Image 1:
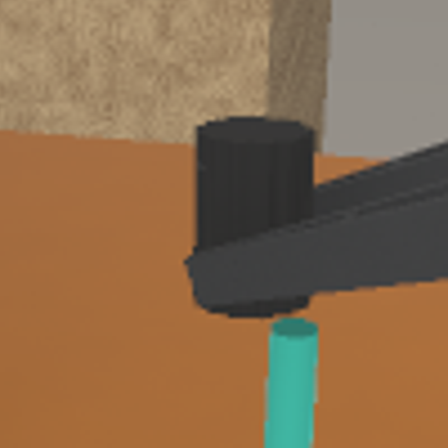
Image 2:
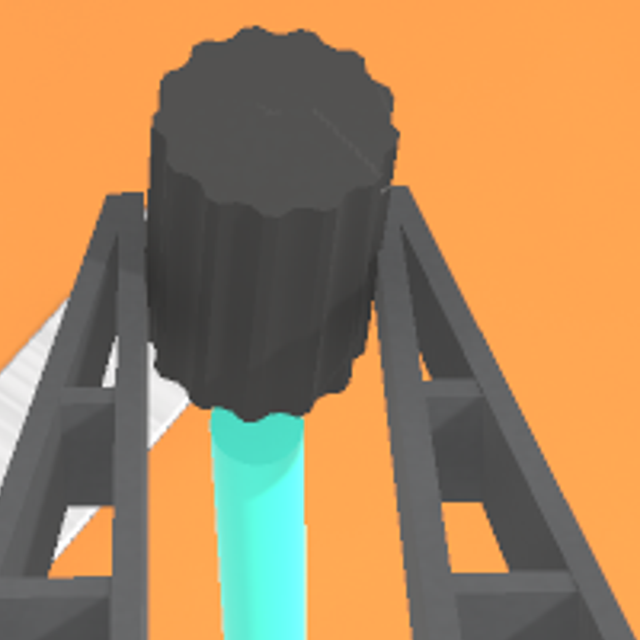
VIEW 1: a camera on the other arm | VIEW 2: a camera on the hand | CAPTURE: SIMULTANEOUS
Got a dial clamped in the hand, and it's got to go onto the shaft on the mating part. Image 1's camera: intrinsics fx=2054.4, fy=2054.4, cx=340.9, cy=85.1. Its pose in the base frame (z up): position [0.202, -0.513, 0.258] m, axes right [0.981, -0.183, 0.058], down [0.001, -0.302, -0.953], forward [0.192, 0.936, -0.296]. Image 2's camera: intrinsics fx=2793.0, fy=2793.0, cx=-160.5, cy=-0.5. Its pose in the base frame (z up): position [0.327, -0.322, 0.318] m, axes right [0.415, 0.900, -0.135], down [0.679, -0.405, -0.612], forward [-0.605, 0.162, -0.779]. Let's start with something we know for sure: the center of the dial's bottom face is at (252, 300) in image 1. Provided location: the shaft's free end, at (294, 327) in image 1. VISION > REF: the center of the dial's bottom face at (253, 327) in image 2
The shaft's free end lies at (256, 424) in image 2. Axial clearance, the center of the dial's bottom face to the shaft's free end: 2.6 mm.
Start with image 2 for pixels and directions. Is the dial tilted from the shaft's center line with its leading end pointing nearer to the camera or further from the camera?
nearer
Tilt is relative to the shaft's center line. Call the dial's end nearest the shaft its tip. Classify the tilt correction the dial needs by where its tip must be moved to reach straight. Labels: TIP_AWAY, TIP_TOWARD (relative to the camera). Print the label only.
TIP_AWAY
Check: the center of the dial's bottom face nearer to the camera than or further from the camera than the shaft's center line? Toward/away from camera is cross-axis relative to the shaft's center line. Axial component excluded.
further
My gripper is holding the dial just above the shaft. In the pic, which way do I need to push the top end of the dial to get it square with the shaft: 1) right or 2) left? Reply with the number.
2
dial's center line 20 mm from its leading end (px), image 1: (254, 146)
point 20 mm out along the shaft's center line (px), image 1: (303, 178)
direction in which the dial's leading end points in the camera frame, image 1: [-0.02, 0.98, 0.20]
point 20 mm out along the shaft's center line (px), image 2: (250, 261)
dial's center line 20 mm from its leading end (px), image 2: (273, 141)
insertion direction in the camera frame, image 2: [0.13, 0.61, 0.78]
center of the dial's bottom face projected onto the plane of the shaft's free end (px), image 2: (254, 347)
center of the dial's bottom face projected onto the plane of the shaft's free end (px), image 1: (251, 319)
